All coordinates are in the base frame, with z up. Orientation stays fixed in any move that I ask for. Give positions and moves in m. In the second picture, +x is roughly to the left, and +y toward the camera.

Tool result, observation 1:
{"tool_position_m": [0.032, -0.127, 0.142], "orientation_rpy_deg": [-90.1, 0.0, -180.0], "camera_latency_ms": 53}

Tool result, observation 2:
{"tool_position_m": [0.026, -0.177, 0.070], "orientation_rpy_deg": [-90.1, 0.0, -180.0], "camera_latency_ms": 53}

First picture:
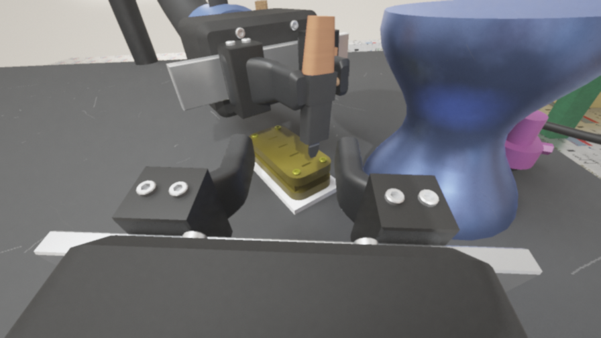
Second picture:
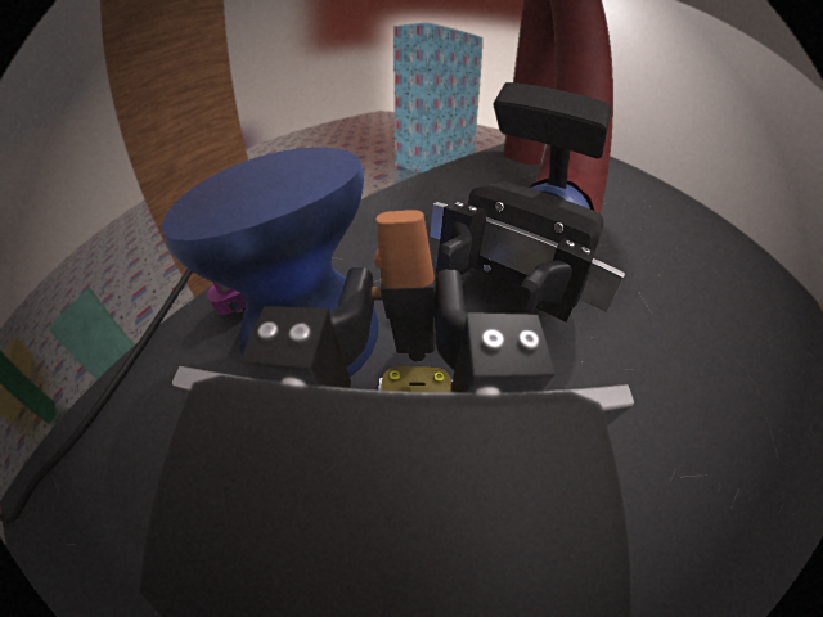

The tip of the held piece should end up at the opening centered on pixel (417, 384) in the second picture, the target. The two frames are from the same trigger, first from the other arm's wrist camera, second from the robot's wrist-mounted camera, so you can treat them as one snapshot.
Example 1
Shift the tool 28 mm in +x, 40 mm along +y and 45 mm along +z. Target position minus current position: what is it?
[0.028, 0.040, 0.045]
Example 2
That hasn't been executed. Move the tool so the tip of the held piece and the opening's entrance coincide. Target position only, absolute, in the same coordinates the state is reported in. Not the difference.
[0.026, -0.170, 0.061]
